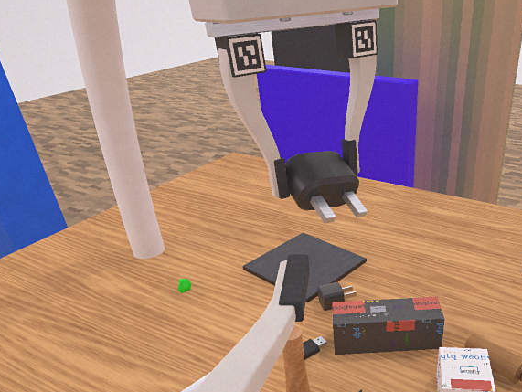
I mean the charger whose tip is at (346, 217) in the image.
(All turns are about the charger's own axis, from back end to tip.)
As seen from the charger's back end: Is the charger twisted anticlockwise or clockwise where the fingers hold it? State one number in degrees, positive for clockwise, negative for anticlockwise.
-10

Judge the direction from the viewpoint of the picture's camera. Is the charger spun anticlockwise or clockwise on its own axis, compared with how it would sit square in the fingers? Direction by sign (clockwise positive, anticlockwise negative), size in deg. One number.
10
